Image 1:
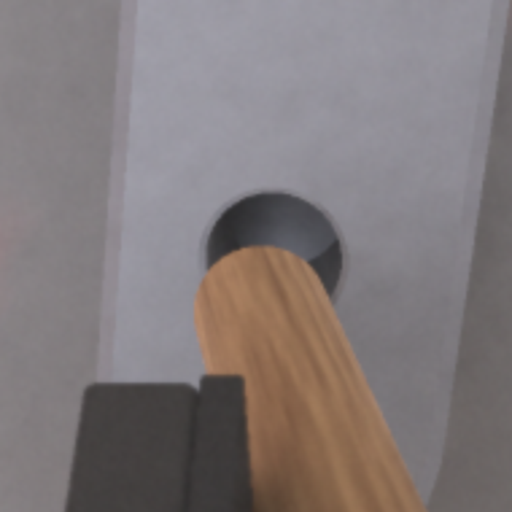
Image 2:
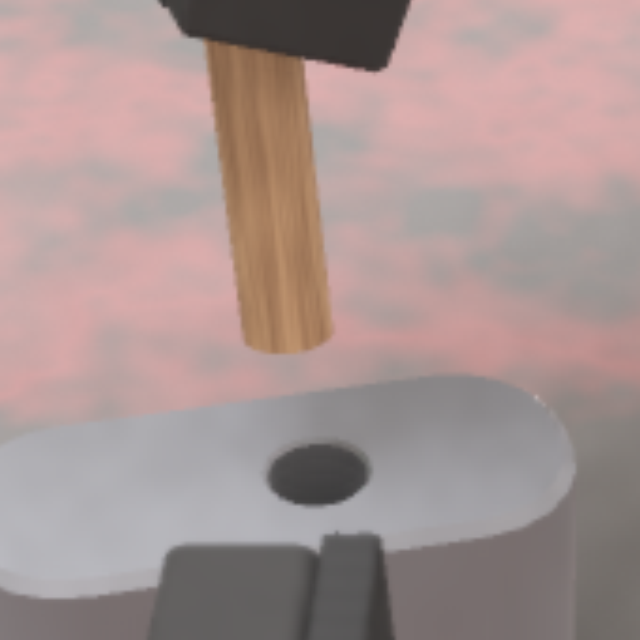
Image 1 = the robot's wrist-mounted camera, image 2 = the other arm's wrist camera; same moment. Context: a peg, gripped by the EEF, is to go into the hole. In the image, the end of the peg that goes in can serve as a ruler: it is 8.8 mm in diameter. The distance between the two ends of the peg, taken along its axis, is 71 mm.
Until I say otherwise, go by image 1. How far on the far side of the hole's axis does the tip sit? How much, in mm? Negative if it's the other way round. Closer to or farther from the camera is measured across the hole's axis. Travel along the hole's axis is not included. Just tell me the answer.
-2
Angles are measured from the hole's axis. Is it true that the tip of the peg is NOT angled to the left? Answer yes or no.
no
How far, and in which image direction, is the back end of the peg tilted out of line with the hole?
10° to the right
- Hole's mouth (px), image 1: (273, 261)
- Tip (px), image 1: (260, 311)
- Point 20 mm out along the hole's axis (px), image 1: (256, 350)
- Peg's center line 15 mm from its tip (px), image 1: (288, 391)
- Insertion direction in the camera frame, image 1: [0.02, -0.43, 0.90]
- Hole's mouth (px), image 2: (317, 471)
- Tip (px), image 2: (288, 333)
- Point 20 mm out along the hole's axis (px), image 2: (304, 309)
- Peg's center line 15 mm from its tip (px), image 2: (270, 188)
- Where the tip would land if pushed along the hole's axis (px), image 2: (300, 474)
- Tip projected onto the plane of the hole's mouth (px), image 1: (274, 238)
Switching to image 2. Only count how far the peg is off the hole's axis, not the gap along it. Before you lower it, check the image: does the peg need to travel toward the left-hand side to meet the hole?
No
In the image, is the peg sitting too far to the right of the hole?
No
